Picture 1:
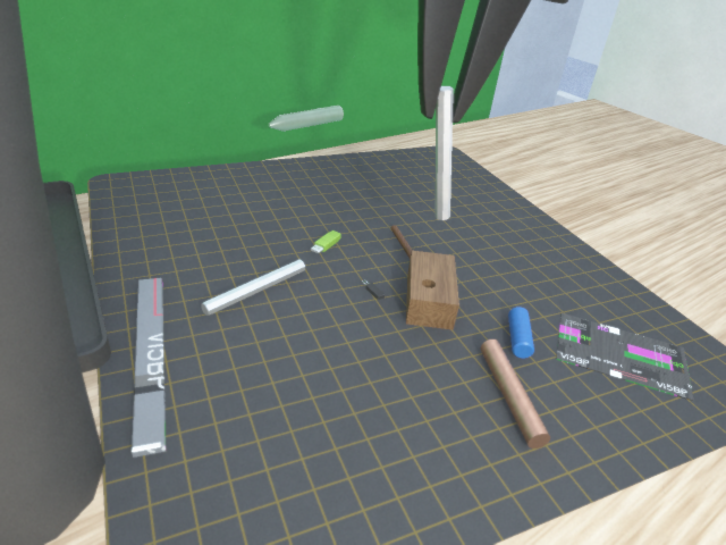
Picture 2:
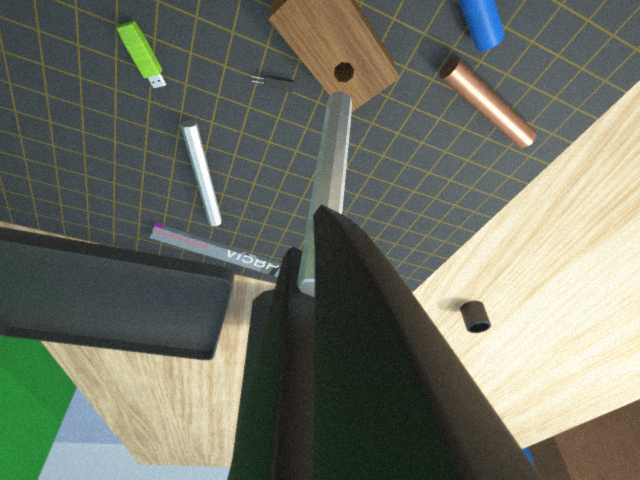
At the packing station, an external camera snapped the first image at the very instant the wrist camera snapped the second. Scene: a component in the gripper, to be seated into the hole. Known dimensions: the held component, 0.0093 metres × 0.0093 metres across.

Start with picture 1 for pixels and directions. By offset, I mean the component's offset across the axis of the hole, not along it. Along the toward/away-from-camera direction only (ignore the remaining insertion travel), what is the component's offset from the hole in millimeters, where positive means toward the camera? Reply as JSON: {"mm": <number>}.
{"mm": -10.5}

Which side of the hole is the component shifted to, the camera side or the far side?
The far side, 10.5 mm.

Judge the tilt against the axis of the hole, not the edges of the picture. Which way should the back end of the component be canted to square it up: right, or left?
It should be canted right.

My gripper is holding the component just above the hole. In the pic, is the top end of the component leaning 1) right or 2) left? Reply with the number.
2
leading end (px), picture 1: [442, 217]
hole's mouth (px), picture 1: [428, 283]
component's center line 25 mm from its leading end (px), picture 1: [443, 183]
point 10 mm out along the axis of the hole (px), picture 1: [431, 272]
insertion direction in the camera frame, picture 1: [-0.09, 0.82, 0.57]
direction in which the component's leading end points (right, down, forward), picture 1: [0.07, 0.82, 0.56]
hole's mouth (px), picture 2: [343, 72]
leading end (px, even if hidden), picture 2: [340, 101]
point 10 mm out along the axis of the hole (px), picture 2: [345, 81]
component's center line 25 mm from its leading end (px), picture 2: [334, 141]
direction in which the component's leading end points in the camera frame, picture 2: [0.12, -0.80, 0.59]
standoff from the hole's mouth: 48.6 mm
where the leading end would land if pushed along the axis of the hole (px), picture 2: [334, 53]
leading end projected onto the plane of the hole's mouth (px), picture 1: [430, 275]

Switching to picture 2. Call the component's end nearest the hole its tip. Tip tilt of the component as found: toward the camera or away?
As found, the tip is tilted 4° toward the camera.

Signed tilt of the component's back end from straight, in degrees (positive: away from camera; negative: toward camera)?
+4°
